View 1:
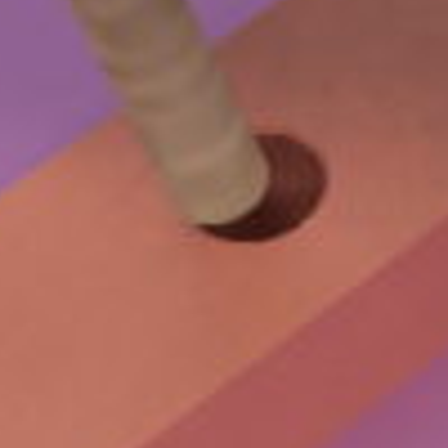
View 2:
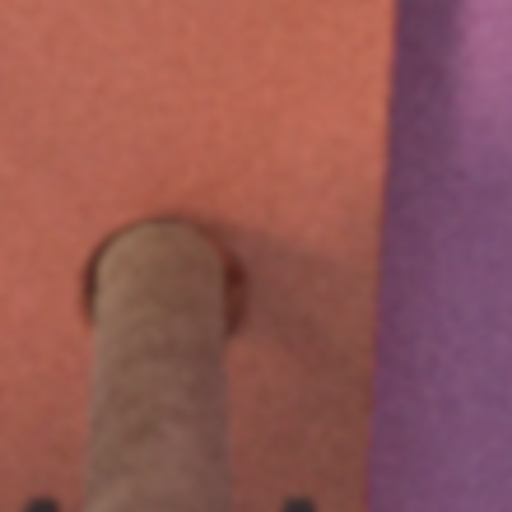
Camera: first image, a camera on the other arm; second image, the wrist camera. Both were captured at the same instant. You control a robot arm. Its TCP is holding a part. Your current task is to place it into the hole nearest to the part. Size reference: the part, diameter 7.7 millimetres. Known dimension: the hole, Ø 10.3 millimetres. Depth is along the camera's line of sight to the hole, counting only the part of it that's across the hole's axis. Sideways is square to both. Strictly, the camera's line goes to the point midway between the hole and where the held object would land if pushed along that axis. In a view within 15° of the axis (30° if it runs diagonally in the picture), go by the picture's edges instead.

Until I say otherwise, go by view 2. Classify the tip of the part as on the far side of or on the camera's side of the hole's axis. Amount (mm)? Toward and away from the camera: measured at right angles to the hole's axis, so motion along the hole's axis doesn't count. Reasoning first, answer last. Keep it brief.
View 2: tip at (160, 271), hole at (164, 298)
View 1: tip at (223, 192), hole at (257, 184)
Let g be the gap along the axis, d the offset away from view 2's camera, and s the offset to the right in view 2
s ≈ -0.7 mm
In view 2 it looks -1.5 mm out along the axis: 0.45 g + 0.89 d = -1.5
In view 1 it looks 0.3 mm out along the axis: 0.59 g + 0.08 d + 0.8 s = 0.3
Solving: g = 1.8 mm, d = -2.6 mm
=> 2.6 mm to the camera's side
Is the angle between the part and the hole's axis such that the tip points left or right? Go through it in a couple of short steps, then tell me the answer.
Tip at (160, 271)
20 mm back along its center line: (159, 422)
If it were straight, that would be at (113, 424)
The difference has a component of 43.1 px right
At about 18.27 px/mm, that's 43.1 / 18.27 = 2.4 mm
Its rear end leans asin(2.4 / 20) = 7° that way, so its tip points left
=> Left
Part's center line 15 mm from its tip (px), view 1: (162, 69)
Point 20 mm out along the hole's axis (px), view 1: (199, 34)
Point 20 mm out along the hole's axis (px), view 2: (118, 451)
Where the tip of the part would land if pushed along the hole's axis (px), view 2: (164, 259)
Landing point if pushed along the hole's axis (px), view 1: (229, 205)
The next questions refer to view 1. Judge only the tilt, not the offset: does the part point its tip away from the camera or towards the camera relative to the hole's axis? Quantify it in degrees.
7 degrees towards
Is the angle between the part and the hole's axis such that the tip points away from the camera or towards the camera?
Towards
